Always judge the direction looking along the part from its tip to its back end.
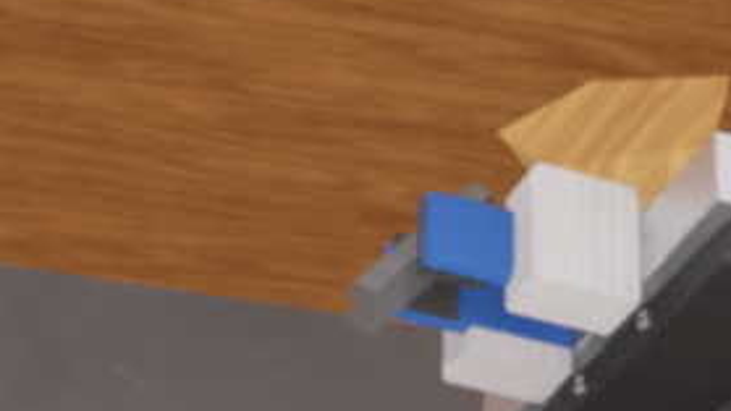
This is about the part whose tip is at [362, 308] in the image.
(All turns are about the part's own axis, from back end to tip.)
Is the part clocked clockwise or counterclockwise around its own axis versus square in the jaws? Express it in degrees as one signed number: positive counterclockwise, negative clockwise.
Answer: 28.0
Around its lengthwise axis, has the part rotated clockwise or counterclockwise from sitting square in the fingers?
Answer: counterclockwise
